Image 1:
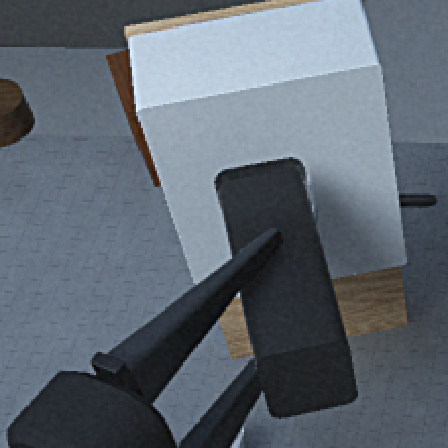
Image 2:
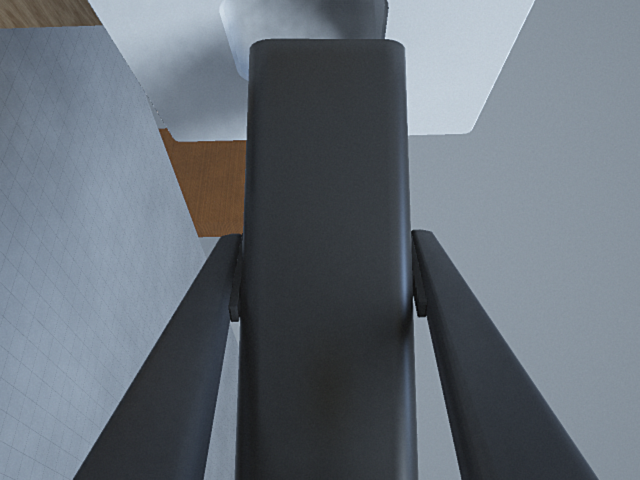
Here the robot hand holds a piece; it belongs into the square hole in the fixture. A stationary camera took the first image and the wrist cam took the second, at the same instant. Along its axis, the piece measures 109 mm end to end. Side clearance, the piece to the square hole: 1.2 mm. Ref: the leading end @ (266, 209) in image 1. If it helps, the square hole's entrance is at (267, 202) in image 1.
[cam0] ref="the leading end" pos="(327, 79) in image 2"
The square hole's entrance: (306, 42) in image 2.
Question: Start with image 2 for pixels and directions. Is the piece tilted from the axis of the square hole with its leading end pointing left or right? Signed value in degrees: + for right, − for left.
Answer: 1
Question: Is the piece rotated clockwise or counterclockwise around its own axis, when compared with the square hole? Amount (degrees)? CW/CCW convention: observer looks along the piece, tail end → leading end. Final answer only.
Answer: 1° clockwise
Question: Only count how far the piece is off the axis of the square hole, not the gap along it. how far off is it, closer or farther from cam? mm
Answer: closer, 0.8 mm
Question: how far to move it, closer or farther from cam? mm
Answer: farther, 0.8 mm
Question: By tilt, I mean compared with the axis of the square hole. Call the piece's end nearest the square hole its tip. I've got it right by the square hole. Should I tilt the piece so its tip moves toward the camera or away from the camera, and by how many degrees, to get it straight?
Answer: Tip away from the camera, 2°
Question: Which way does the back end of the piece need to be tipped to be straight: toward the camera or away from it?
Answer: The back end needs to be tipped toward the camera.
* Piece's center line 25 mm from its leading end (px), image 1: (275, 246)
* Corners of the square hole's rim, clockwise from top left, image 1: (212, 173), (302, 156), (318, 229), (233, 245)
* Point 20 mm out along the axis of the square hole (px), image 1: (272, 230)
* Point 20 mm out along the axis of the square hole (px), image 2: (307, 105)
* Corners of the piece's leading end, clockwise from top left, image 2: (246, 38), (408, 38), (392, 111), (263, 111)
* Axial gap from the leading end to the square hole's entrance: 12.3 mm
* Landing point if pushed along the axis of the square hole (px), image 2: (326, 40)
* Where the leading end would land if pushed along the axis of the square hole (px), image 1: (263, 192)
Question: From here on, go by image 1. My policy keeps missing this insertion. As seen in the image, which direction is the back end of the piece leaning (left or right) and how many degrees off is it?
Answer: Right, 2 degrees
